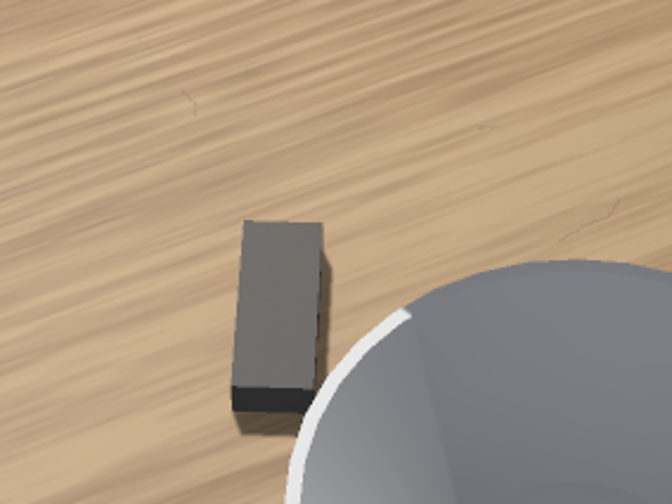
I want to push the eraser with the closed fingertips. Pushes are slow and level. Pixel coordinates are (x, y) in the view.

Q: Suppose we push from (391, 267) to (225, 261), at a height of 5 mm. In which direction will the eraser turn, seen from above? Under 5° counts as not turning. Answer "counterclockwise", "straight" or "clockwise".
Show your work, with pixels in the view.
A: In the view, it goes mostly left.
The center of mass is at (278, 315).
The push's line passes above the center of mass.
Pushing left, above the center of mass, turns it counterclockwise.
Answer: counterclockwise
